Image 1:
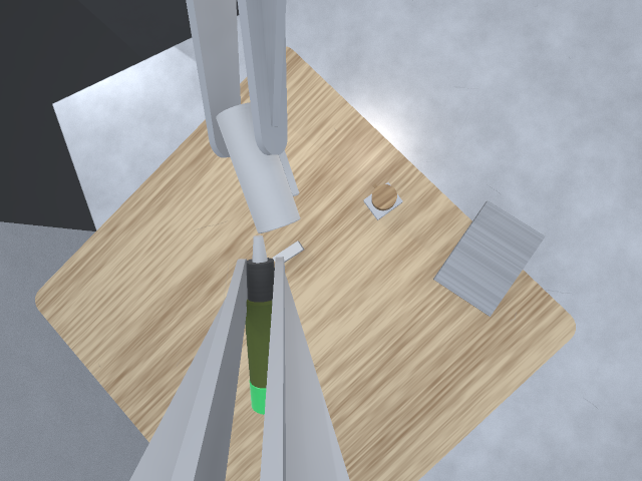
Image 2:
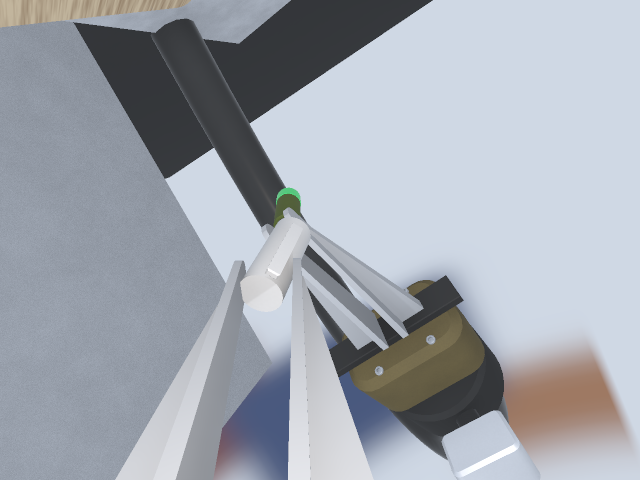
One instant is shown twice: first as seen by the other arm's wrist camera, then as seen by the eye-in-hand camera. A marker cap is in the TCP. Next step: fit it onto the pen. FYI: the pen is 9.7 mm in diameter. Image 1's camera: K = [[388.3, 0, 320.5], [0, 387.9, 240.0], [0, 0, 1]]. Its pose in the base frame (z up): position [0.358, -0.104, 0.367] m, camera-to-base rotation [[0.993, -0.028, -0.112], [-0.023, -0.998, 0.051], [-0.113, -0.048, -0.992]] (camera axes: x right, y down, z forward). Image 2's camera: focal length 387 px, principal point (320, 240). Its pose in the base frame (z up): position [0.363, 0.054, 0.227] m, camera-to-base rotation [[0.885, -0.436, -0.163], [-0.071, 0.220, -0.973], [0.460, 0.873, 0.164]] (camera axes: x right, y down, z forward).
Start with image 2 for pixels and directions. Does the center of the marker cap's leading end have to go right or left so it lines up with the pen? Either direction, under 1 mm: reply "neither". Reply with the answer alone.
left
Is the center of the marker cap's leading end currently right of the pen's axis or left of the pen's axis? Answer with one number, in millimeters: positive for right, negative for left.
+2.5
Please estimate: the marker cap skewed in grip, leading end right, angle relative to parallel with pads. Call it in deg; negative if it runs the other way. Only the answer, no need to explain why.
+15
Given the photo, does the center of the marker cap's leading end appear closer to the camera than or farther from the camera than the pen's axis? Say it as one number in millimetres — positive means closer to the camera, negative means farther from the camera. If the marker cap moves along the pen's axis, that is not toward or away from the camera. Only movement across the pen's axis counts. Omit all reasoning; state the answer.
+7.2
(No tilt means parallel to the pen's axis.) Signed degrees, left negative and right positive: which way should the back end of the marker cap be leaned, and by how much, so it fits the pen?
+15°
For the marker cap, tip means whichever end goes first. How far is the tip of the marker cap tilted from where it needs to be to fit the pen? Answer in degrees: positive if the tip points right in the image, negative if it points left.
+15°
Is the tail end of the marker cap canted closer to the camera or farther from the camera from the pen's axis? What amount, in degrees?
8° farther
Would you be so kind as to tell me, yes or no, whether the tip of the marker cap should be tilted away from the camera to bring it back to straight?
Yes
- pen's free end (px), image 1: (258, 236)
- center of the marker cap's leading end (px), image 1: (279, 226)
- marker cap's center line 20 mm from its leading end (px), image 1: (258, 166)
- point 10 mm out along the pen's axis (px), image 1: (255, 204)
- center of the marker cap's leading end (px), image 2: (293, 233)
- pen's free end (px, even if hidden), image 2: (286, 246)
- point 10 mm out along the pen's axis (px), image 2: (285, 258)
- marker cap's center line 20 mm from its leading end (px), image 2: (277, 261)
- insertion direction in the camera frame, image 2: [-0.05, -0.43, 0.90]
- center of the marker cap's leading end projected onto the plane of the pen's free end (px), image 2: (293, 230)
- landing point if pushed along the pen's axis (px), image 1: (279, 232)
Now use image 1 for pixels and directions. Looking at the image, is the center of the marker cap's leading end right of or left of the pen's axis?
right
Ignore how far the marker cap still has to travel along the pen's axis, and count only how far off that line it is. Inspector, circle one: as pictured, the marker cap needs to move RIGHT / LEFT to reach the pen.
Left
